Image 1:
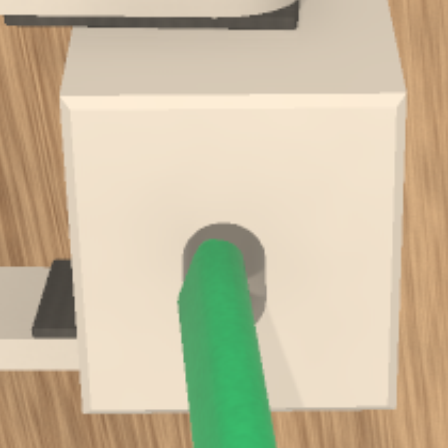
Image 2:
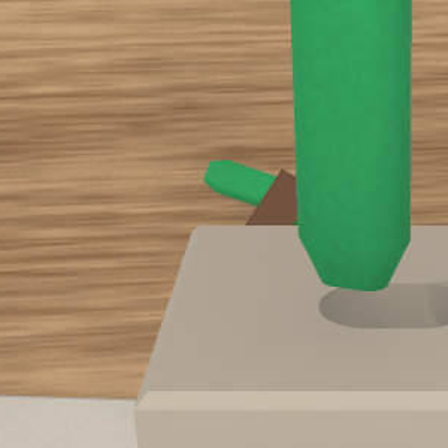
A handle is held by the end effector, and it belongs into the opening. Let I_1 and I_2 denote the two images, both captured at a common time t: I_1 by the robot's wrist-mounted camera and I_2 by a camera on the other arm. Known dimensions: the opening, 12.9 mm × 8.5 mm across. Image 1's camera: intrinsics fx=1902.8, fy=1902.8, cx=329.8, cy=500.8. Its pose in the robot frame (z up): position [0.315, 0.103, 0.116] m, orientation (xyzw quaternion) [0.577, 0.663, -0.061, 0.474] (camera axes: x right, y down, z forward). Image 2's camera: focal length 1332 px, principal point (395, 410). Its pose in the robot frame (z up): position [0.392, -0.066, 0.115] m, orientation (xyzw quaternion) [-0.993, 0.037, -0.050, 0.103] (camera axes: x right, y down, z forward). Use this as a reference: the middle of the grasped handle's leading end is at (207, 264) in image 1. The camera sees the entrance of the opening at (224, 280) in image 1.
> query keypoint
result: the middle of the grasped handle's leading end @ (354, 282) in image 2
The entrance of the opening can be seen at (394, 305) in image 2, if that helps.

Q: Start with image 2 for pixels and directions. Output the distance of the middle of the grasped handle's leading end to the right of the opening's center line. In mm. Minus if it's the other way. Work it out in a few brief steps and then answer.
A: Leading end at (354, 282), opening at (394, 305)
Gap along the axis ≈ 2.9 mm
Pushed straight in, it lands at (355, 313)
Its miss has a component of 39.6 px to the left
Scale that way ≈ 11.88 px/mm
Offset = 39.6 / 11.88 = 3.3 mm
=> -3.3

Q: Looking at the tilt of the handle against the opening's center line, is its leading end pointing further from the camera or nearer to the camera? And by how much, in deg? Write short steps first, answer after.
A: If it were straight, the handle would be seen about 65° from end-on
It's seen about 69° from end-on
Its tail end leans 69 - 65 = 4° further from the camera, so its leading end points nearer to the camera
=> Nearer, 4°

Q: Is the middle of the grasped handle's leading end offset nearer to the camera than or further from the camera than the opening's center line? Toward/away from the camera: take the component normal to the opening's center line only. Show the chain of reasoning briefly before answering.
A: Image 2: leading end at (354, 282), opening at (394, 305)
Image 1: leading end at (207, 264), opening at (224, 280)
Let g be the gap along the axis, d the offset away from image 2's camera, and s the offset to the right in image 2
s ≈ -3.3 mm
In image 2 it looks 1.9 mm out along the axis: 0.9 g + 0.45 d + 0.01 s = 1.9
In image 1 it looks -1.7 mm across the axis (right is positive): 1.0 d + 0.04 s = -1.7
Solving: g = 2.9 mm, d = -1.6 mm
=> Nearer

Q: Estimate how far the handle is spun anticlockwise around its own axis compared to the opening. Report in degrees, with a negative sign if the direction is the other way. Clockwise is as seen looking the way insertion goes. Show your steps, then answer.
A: Across its leading end, its midline runs from (323, 278) to (386, 286)
Matched to the opening, that would run from (320, 282) to (388, 282)
So it's rolled about 21° clockwise
=> -21
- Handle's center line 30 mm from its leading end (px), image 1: (229, 419)
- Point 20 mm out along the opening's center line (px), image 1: (224, 378)
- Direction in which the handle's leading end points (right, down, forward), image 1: [-0.12, -0.55, 0.82]
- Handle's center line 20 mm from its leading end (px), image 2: (350, 35)
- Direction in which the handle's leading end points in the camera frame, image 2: [0.00, 0.89, 0.45]
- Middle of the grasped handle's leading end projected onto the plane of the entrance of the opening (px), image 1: (208, 251)

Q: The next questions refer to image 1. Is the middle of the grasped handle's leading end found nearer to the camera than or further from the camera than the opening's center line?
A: Nearer

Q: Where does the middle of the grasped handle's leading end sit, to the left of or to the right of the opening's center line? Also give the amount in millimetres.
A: Left, 1.7 mm
